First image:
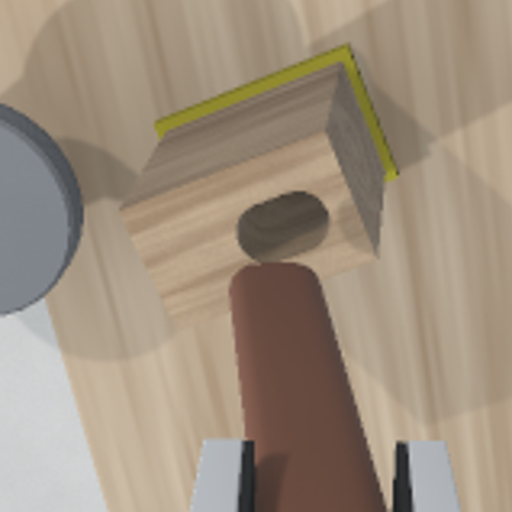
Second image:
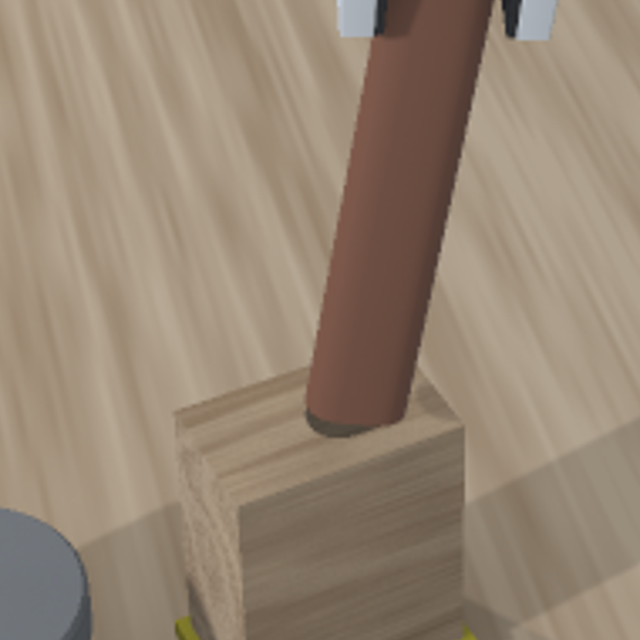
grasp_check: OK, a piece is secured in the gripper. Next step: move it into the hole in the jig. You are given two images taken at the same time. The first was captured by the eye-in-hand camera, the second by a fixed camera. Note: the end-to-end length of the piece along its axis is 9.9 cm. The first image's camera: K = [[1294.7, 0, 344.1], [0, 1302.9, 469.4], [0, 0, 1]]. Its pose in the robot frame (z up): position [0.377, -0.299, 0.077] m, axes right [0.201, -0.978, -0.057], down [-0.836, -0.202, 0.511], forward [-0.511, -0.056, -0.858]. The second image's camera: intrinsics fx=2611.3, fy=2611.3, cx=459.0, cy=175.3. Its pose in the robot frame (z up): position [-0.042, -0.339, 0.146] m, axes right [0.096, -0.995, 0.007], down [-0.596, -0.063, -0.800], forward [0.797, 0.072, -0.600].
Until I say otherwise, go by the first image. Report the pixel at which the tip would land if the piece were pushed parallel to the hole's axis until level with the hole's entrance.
(280, 272)
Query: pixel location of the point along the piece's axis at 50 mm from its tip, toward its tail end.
(299, 407)
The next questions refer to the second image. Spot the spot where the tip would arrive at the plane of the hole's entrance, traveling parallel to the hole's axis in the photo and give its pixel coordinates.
(356, 444)
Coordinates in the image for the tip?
(355, 404)
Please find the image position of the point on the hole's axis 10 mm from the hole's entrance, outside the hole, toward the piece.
(356, 364)
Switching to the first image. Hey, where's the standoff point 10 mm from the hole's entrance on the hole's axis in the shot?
(277, 247)
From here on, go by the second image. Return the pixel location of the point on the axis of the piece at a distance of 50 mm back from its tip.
(405, 155)
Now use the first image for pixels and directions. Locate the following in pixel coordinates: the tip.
(275, 290)
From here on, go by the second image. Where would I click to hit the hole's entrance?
(357, 409)
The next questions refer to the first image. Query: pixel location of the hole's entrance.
(283, 227)
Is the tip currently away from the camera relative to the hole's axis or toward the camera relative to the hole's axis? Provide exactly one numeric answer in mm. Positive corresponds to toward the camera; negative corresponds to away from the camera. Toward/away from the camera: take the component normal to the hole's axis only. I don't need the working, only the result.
-8.7
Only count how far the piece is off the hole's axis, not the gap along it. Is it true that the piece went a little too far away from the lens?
Yes
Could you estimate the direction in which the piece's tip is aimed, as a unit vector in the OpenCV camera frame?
[-0.12, -0.47, 0.87]
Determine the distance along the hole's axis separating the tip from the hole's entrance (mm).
9.0 mm
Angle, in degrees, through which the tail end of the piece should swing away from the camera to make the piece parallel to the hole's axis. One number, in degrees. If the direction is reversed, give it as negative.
5.0
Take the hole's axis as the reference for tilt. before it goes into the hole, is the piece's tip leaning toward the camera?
no
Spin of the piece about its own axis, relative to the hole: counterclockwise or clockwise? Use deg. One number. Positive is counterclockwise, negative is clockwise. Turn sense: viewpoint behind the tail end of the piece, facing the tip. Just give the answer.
-23.4
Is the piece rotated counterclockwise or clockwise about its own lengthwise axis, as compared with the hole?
Clockwise
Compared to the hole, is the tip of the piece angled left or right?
Left.
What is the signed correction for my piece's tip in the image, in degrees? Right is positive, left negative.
9.1°
